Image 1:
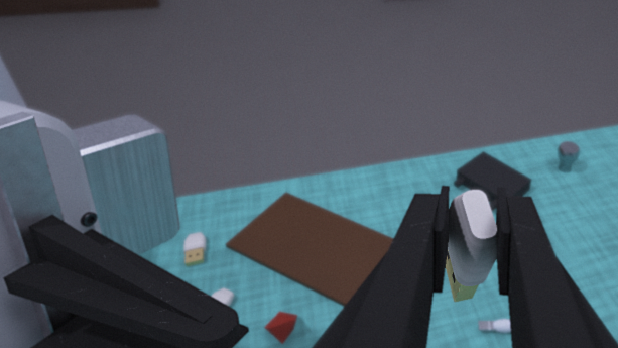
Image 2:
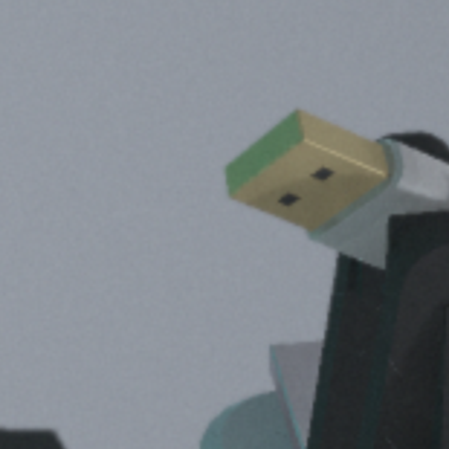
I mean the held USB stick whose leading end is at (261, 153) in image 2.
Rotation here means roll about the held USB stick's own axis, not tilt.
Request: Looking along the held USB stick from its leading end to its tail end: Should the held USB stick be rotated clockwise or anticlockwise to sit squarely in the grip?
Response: anticlockwise
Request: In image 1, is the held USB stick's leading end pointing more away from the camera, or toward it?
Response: away
